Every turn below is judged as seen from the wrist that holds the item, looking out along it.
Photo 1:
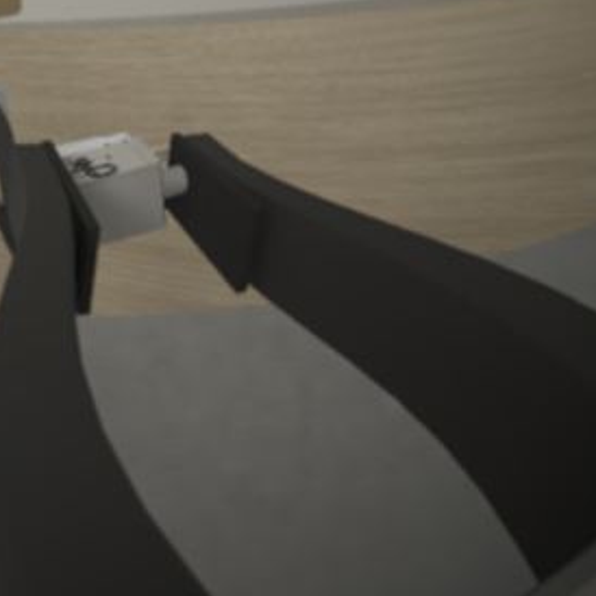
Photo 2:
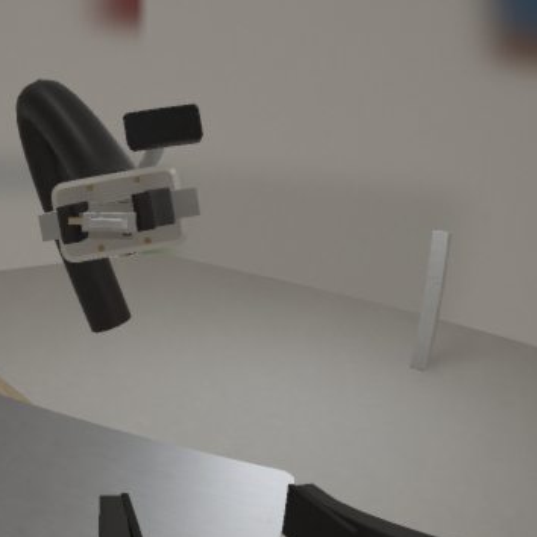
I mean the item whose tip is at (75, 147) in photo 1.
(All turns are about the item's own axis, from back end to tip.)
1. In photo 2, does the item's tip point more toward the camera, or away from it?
toward
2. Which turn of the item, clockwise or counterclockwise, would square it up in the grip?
clockwise
